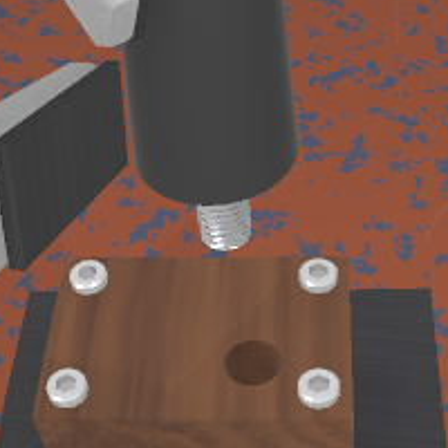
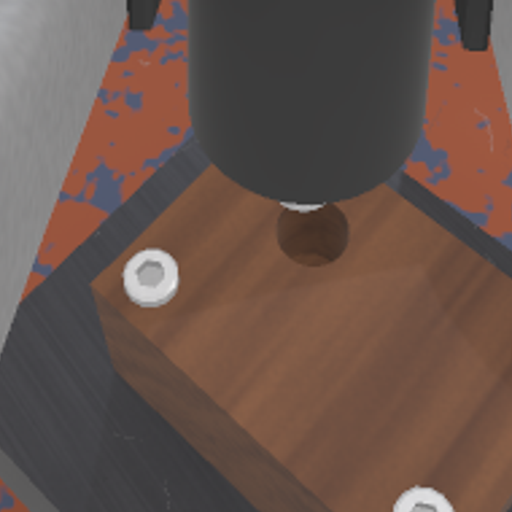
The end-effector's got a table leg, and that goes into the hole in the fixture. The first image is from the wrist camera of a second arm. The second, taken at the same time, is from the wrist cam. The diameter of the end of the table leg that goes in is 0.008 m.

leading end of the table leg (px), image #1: (226, 233)
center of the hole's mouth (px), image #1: (252, 362)
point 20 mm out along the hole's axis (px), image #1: (242, 283)
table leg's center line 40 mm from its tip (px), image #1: (201, 12)
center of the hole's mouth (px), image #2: (312, 231)
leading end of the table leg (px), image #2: (302, 179)
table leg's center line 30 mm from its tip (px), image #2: (309, 19)
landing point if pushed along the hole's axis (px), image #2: (298, 275)
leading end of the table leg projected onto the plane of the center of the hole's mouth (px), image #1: (239, 335)
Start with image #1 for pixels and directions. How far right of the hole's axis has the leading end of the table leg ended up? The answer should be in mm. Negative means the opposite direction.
-1.6
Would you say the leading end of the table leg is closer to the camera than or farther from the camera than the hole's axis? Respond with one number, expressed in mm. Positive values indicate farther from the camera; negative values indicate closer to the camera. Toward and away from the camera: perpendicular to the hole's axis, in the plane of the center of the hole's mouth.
6.1
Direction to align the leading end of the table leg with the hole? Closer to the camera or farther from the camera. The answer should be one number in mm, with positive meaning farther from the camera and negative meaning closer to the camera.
-6.1
